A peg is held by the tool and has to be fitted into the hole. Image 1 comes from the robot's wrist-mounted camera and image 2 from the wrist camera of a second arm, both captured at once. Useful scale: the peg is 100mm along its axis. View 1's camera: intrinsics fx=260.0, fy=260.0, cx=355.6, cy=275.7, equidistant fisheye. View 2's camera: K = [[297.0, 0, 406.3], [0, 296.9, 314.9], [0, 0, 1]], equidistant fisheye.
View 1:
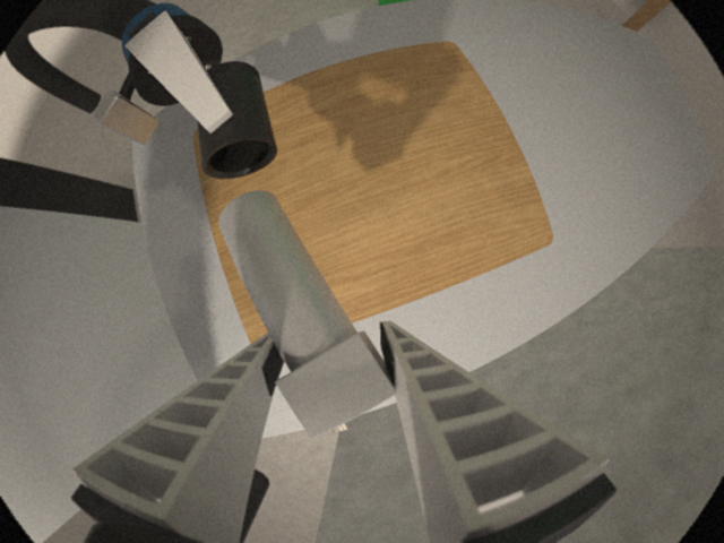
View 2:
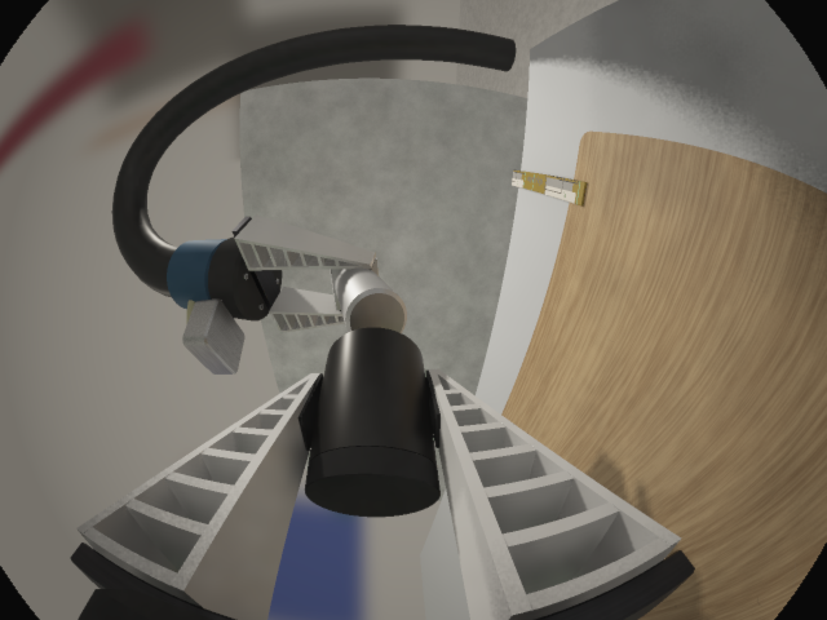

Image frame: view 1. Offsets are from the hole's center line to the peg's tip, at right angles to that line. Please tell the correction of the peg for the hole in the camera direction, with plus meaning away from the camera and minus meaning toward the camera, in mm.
-1 mm

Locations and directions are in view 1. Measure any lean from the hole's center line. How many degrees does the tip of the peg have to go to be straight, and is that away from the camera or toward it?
19°, toward the camera

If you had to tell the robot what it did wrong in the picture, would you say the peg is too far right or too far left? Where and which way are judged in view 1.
I'd say it's too far left.

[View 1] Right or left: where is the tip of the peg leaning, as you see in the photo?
left

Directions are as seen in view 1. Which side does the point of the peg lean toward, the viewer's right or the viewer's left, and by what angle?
The viewer's left, 10°
